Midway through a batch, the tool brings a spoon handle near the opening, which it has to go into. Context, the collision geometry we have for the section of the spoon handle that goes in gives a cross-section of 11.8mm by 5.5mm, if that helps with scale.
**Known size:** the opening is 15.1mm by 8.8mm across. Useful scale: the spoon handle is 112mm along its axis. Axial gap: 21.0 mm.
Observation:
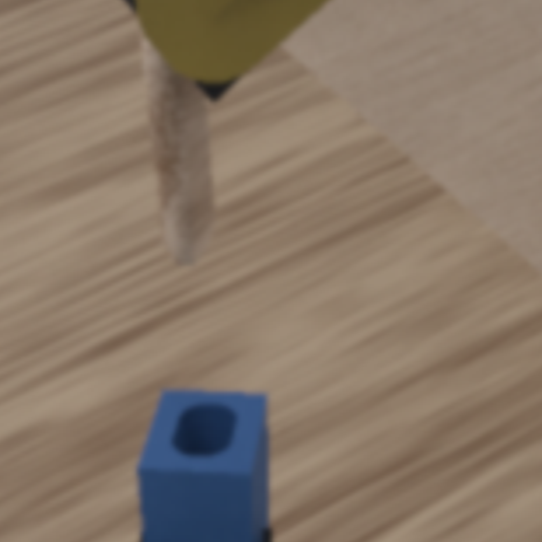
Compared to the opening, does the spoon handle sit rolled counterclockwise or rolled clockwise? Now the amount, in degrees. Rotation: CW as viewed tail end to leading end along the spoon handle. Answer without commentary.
Clockwise, 13 degrees
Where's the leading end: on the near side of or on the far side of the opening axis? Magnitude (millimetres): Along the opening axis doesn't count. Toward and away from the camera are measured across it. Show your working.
Leading end at (191, 256), opening at (205, 429)
Gap along the axis ≈ 21.0 mm
Pushed straight in, it lands at (197, 382)
Its miss has a component of 46.7 px to the far side
Scale that way ≈ 3.33 px/mm
Offset = 46.7 / 3.33 = 14.0 mm
Answer: Far side, 14.0 mm
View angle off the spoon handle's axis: 67 degrees
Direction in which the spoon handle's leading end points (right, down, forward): [0.04, 0.80, 0.59]
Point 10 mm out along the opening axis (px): (202, 369)
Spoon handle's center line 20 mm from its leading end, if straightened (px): (184, 119)
